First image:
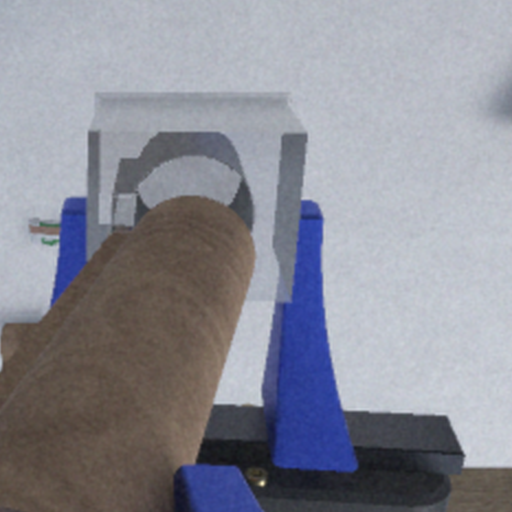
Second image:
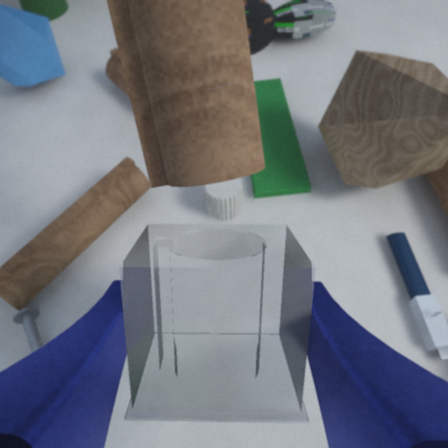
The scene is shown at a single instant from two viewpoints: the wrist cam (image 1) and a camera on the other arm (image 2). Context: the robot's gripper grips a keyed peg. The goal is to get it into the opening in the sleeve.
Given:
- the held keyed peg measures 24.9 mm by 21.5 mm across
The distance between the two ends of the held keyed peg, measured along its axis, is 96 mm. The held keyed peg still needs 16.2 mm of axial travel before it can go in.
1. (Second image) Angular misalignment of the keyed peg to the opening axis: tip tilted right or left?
Right

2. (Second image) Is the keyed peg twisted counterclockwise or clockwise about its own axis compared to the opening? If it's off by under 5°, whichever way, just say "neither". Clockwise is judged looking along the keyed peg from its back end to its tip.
neither

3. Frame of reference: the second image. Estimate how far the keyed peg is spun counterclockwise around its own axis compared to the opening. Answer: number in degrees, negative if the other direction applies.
-2

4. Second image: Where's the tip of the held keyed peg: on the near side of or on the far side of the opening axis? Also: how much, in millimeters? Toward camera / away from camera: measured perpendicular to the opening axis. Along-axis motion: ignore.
Near side, 2.1 mm

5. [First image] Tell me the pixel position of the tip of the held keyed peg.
(191, 256)

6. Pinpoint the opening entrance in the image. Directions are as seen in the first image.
(191, 218)

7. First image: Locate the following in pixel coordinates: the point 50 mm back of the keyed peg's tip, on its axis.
(127, 380)

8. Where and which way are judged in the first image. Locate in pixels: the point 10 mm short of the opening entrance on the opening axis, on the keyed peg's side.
(192, 233)

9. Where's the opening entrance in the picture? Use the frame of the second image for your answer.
(216, 242)

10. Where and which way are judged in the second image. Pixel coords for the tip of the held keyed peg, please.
(216, 174)

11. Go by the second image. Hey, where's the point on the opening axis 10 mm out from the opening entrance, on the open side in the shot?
(217, 200)

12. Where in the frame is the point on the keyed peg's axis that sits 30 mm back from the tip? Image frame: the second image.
(188, 19)

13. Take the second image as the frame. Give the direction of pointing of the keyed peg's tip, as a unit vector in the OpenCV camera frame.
[0.18, 0.93, 0.33]

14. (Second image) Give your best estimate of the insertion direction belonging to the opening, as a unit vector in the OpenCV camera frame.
[0.00, 0.94, 0.33]

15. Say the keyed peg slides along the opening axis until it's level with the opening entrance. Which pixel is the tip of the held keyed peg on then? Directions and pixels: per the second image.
(215, 245)

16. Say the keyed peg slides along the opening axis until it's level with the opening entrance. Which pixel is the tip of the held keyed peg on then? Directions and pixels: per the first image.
(189, 229)

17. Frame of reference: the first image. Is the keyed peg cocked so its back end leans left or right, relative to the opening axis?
Left

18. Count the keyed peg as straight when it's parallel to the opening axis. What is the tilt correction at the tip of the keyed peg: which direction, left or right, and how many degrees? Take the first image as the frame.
Left, 10°
